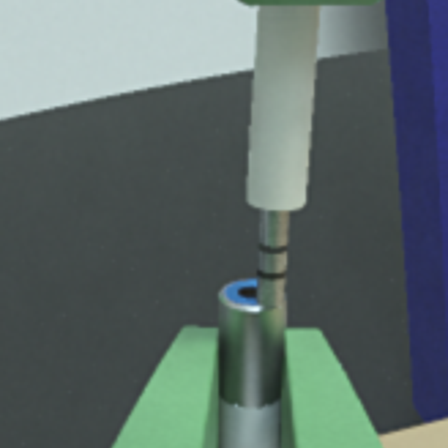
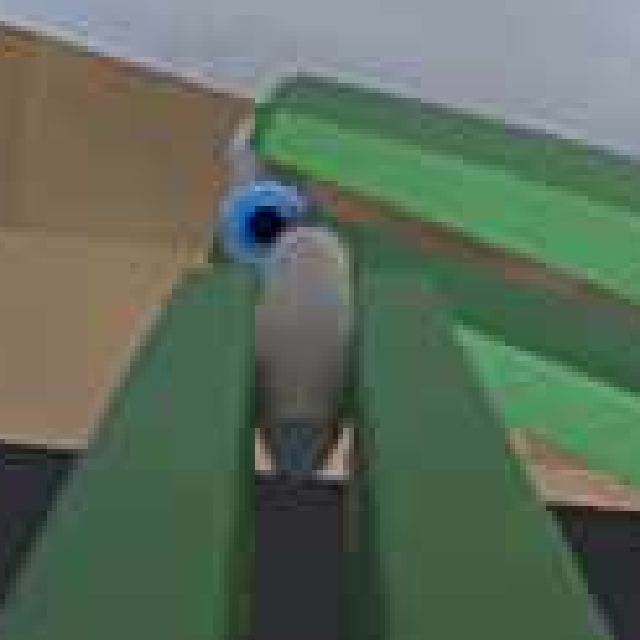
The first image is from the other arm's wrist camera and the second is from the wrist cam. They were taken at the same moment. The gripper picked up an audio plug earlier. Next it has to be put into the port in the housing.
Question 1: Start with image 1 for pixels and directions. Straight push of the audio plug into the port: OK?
Not yet. Move the audio plug 2.2 mm left and 3.8 mm to the far side. Then push it straight in.
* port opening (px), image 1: (252, 292)
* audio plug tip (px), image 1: (269, 305)
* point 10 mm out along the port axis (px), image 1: (254, 221)
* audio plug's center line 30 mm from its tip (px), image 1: (284, 70)
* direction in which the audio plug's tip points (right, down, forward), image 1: [-0.08, 0.86, 0.50]
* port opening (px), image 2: (265, 225)
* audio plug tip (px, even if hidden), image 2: (311, 217)
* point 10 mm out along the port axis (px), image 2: (262, 262)
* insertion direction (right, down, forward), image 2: [-0.10, -0.41, 0.91]
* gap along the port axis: 0.2 mm
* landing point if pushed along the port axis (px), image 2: (311, 216)
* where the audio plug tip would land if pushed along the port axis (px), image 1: (269, 306)
